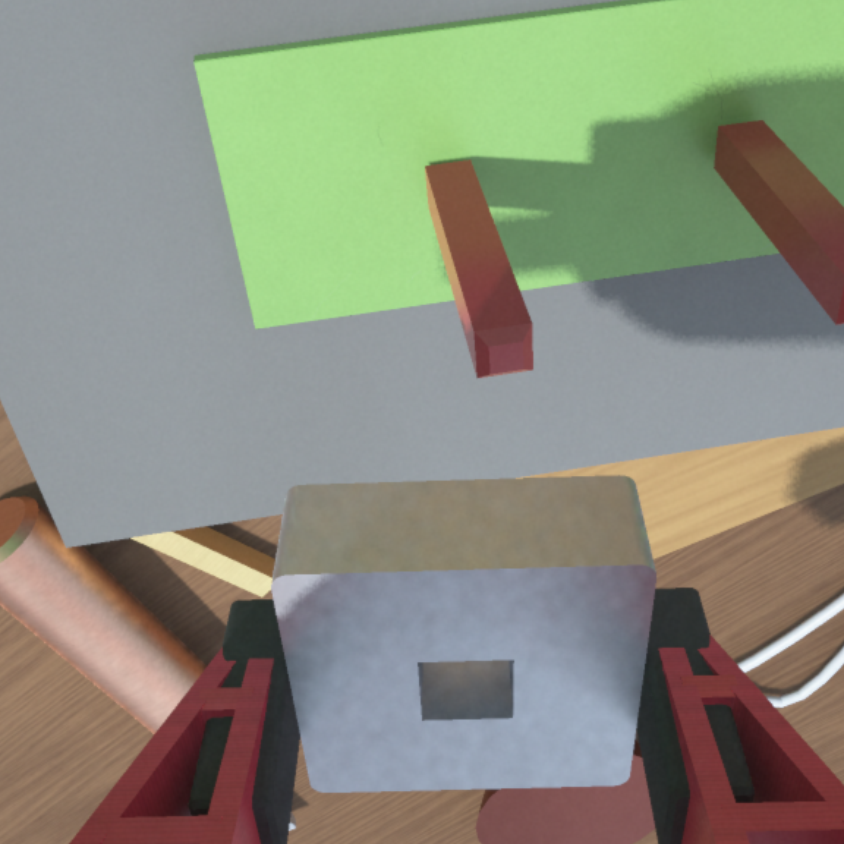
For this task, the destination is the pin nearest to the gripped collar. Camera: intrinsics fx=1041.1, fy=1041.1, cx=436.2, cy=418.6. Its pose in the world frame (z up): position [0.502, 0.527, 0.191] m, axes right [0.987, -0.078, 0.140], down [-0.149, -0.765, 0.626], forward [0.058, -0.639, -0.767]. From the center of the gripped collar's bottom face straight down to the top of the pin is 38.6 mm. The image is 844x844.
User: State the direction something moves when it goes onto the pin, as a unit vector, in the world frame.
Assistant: [0.00, 0.00, -1.00]

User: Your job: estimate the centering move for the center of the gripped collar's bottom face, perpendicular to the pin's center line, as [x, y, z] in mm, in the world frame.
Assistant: [11.8, -0.9, 0.0]

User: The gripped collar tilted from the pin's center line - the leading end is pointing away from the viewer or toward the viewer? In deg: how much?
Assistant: 3° away

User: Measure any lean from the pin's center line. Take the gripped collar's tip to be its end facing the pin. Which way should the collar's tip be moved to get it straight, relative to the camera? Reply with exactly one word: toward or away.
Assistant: toward

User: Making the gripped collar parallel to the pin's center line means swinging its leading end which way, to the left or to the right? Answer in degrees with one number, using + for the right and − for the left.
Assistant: -7

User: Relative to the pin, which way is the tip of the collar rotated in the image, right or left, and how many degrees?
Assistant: Right, 7 degrees

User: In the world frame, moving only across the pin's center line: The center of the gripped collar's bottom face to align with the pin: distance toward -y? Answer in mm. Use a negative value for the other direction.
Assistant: 0.9

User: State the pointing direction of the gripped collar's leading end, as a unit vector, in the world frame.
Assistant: [0.13, -0.03, -0.99]

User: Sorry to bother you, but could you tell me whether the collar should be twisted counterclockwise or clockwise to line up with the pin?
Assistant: Counterclockwise

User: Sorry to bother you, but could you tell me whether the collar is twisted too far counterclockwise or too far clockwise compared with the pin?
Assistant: Clockwise

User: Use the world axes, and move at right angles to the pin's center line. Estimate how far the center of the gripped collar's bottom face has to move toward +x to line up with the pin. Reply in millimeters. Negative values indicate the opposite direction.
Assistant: 11.8

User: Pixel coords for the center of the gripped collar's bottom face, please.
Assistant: [463, 597]

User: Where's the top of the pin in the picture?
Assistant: [506, 358]

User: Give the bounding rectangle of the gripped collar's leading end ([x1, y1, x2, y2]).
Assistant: [284, 472, 637, 699]

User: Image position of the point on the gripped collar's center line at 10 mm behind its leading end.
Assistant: [466, 680]

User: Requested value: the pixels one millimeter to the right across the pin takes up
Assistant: 7.8

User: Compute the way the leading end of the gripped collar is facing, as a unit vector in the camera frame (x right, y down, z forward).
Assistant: [0.00, -0.62, 0.78]

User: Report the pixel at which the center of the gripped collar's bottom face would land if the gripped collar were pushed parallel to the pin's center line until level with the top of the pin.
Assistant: [414, 366]
